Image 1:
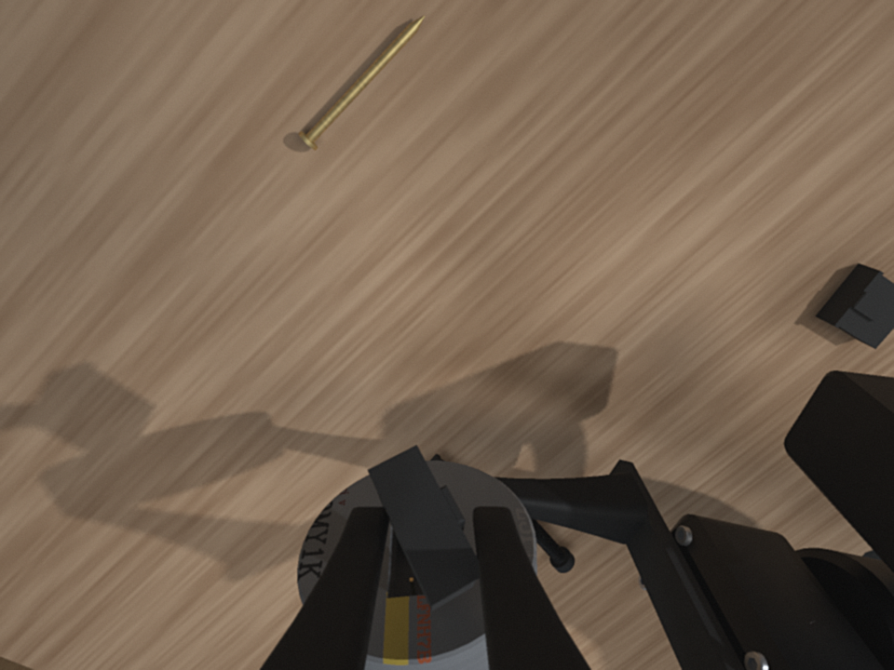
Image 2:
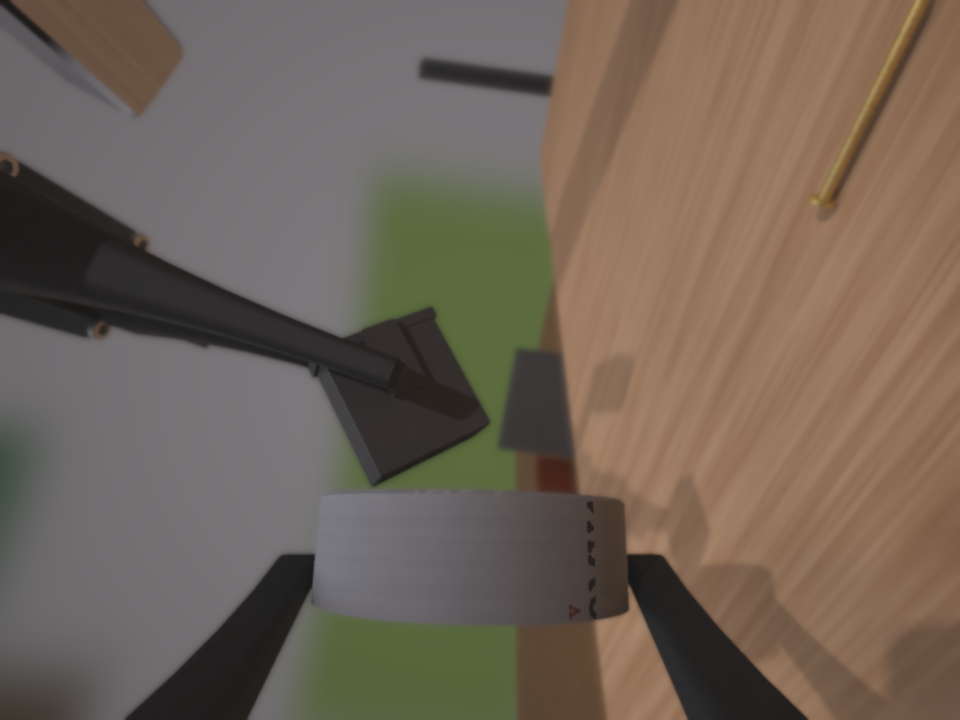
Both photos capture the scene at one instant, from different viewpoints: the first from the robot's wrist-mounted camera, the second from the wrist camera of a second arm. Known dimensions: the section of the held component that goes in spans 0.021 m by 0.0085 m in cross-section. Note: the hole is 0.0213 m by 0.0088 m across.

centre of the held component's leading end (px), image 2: (432, 455)
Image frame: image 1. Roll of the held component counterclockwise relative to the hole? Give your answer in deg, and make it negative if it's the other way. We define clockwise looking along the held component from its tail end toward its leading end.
25
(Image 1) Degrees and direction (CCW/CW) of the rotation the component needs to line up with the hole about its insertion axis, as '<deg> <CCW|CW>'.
25 CW
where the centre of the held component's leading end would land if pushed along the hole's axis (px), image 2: (430, 496)
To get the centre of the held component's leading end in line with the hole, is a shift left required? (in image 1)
yes
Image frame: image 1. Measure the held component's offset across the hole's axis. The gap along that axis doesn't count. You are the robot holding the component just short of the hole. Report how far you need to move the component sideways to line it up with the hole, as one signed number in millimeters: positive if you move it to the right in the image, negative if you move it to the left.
-3.1 mm
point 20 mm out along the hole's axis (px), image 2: (467, 384)
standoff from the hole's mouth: 6.8 mm
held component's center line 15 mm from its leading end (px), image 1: (424, 530)
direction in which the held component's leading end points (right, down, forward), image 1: [-0.02, 0.51, 0.86]
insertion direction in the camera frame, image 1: [0.09, 0.86, 0.50]
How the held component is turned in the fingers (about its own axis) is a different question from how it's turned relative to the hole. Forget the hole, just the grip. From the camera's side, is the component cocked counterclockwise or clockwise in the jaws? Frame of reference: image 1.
counterclockwise
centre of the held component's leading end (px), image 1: (426, 546)
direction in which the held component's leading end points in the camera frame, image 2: [0.48, 0.86, -0.19]
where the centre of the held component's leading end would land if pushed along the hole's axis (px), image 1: (429, 568)
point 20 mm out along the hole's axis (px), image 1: (397, 478)
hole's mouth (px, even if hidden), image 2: (463, 498)
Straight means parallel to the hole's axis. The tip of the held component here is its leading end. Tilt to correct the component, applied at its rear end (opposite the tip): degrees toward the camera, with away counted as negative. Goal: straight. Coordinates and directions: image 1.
-30°
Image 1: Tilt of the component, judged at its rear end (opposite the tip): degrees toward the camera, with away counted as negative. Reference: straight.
30°
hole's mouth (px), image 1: (410, 549)
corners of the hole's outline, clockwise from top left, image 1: (391, 511), (430, 507), (433, 593), (387, 598)
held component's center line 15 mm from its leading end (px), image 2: (392, 378)
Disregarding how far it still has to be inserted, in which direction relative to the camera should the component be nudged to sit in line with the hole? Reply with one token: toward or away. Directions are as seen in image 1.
away
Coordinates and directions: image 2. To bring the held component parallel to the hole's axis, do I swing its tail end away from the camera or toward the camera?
away
